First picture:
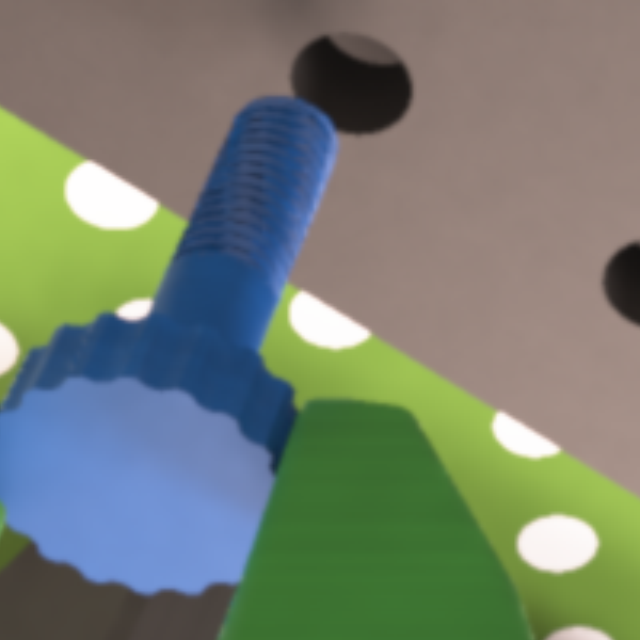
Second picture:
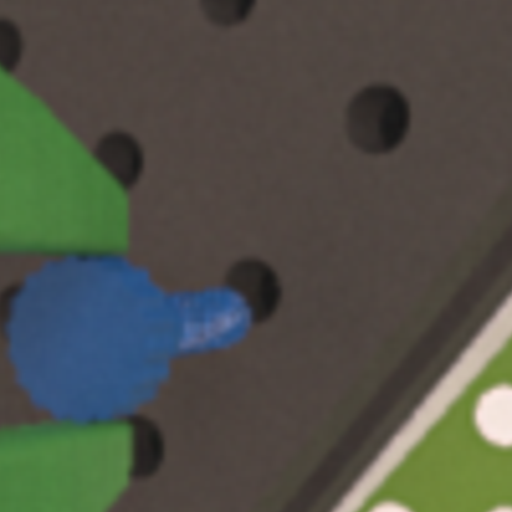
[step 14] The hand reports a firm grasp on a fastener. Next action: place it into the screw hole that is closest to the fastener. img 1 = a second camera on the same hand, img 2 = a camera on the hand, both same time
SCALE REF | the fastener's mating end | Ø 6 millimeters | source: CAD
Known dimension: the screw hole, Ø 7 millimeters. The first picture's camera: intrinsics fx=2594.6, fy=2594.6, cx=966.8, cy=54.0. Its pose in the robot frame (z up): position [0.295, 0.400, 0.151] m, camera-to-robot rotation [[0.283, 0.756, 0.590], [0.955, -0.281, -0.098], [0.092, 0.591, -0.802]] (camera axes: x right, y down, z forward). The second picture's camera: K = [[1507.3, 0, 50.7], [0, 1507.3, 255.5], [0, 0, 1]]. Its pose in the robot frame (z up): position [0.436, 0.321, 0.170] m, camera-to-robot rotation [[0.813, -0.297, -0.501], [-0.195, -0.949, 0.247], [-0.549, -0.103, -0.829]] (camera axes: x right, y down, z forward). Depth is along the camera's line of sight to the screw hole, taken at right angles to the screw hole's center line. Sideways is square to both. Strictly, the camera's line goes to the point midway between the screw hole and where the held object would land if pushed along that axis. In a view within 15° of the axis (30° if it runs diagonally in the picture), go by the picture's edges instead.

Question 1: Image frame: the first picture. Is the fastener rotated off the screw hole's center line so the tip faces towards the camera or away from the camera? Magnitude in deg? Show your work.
Tip at (286, 135)
20 mm back along its center line: (181, 384)
If it were straight, that would be at (195, 362)
The difference has a component of 26.0 px away from the camera
At about 15.59 px/mm, that's 26.0 / 15.59 = 1.7 mm
Its back end leans asin(1.7 / 20) = 5° that way, so its tip points towards the camera
Answer: towards, 5°

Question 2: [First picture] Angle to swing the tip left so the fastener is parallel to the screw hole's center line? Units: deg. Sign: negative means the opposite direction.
+1
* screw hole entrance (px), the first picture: (351, 84)
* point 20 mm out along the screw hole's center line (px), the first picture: (272, 297)
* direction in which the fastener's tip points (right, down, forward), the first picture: [0.05, -0.59, 0.81]
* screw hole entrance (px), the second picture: (250, 291)
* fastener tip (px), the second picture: (223, 317)
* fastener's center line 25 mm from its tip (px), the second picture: (89, 337)
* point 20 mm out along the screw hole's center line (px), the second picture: (140, 293)
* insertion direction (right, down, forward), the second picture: [0.61, 0.01, 0.79]
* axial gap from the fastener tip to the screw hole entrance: 5.3 mm
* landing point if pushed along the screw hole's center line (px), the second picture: (250, 316)
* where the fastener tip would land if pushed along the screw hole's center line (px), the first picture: (307, 83)
